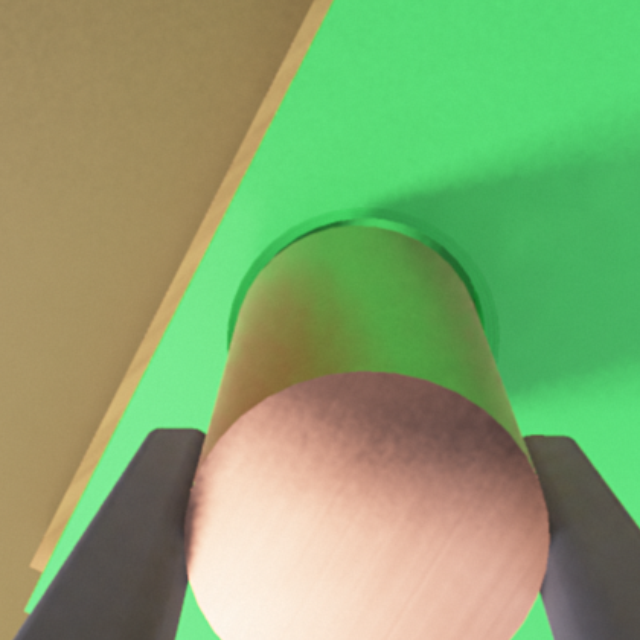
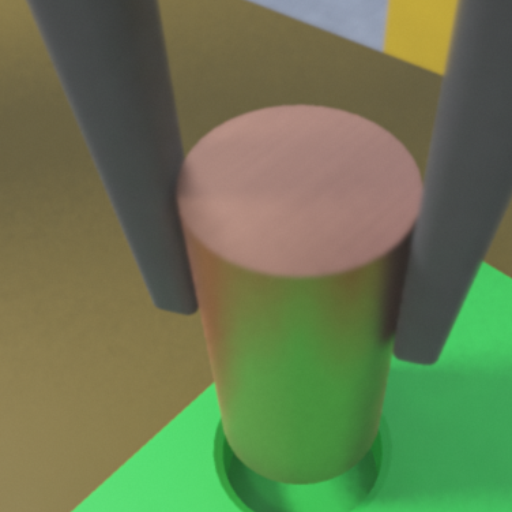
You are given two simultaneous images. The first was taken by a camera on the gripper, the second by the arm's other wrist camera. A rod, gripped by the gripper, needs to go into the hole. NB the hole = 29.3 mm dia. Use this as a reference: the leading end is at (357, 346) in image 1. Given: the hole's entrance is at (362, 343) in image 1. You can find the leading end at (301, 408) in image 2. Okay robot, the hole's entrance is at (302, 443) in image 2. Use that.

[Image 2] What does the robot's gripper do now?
Move the rod 2.3 mm toward the camera. Then guide it straight in.
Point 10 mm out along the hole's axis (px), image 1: (364, 368)
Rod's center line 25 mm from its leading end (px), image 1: (360, 420)
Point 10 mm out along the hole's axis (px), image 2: (302, 417)
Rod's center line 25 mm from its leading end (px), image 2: (300, 325)
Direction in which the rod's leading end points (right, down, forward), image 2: [-0.03, 0.61, 0.79]
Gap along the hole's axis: 8.9 mm
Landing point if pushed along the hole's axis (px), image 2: (301, 431)
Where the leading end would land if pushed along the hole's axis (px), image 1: (356, 325)

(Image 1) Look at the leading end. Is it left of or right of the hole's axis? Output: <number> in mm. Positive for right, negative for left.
-0.7

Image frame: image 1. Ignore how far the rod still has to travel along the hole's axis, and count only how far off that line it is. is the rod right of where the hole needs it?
no

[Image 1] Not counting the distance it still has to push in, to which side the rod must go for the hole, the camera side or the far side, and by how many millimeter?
To the far side, 2.2 mm.

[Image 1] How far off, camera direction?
2.2 mm too close to the camera.

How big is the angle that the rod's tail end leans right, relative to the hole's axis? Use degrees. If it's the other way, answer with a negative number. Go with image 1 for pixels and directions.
0
